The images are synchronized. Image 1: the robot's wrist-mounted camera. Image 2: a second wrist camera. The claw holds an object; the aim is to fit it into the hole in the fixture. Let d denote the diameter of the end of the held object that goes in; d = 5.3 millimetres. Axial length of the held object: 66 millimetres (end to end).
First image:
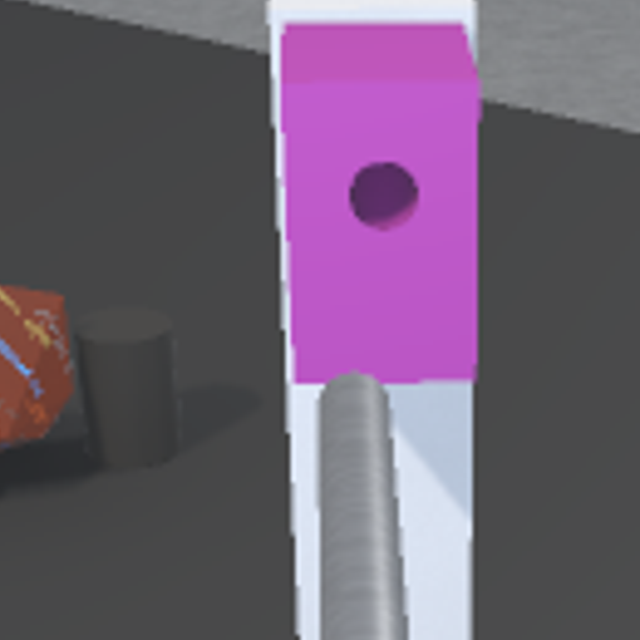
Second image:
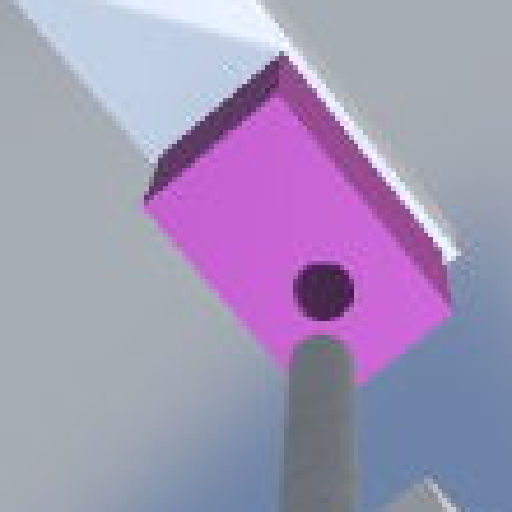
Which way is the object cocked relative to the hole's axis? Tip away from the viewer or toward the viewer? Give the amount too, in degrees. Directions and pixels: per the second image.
0°
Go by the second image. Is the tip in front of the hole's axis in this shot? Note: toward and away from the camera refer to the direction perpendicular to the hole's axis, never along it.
yes
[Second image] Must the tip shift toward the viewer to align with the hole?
no
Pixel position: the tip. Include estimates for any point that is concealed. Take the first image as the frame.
x=353, y=403
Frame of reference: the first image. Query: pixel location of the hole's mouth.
x=383, y=196
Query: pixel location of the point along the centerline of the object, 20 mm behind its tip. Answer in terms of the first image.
x=359, y=524
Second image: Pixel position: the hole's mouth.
x=323, y=291
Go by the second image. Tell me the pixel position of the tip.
x=322, y=362
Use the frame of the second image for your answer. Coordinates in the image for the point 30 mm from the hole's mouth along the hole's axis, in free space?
x=321, y=397
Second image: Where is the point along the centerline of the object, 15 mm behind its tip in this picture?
x=320, y=431
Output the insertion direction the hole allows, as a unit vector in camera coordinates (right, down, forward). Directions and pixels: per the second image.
[-0.03, -0.48, 0.88]
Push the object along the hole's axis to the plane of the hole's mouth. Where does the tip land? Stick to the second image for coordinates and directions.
x=324, y=239
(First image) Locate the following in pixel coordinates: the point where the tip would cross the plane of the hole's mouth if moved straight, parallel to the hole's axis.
x=346, y=241
